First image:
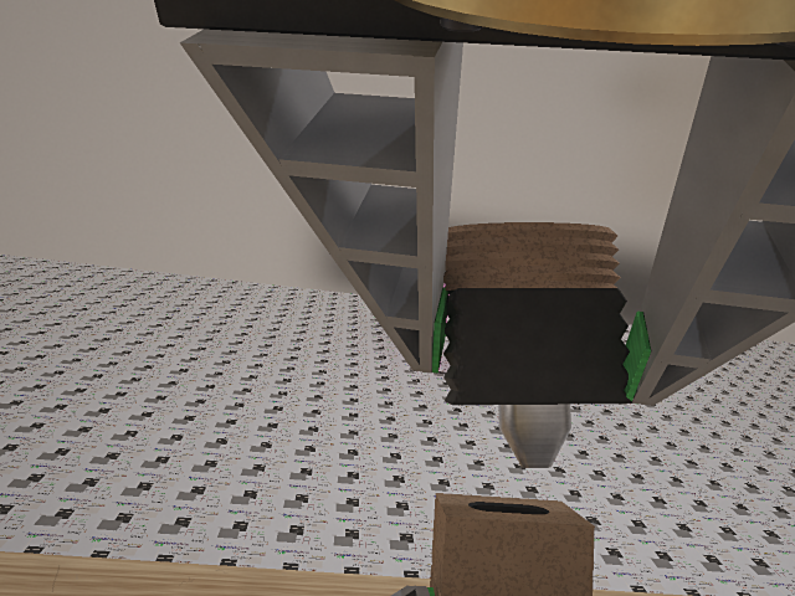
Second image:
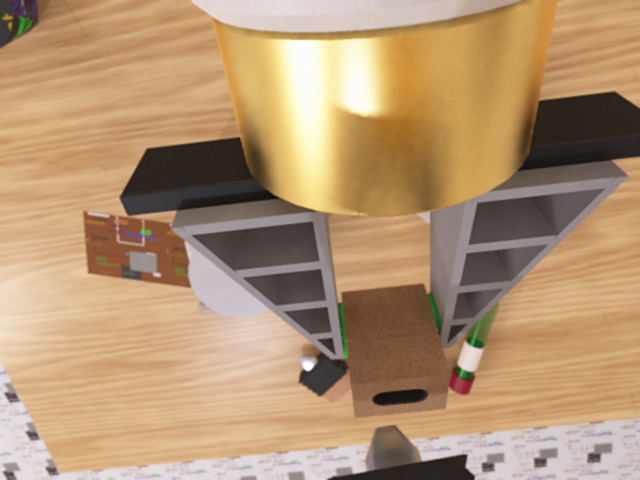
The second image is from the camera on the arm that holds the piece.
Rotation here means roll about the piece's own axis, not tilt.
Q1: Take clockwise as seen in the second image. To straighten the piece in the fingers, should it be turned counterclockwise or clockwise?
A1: clockwise
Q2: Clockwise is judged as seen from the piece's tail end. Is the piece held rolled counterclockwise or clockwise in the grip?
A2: counterclockwise
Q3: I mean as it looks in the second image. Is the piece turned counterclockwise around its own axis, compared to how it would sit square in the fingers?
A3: yes
